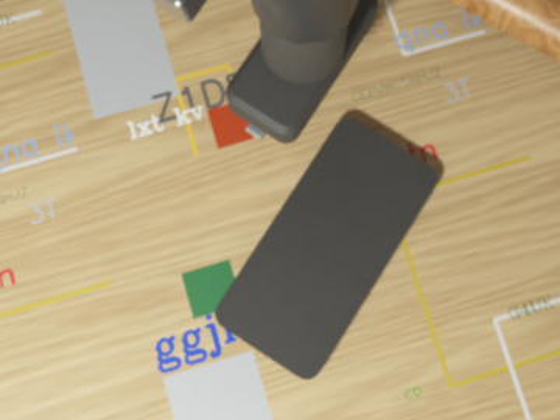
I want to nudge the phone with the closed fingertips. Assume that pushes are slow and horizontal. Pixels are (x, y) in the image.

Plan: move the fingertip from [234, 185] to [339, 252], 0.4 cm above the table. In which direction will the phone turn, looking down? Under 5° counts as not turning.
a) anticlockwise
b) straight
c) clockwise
b

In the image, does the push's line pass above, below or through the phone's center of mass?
Through it

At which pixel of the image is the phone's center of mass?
[327, 245]

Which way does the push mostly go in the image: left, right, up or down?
right
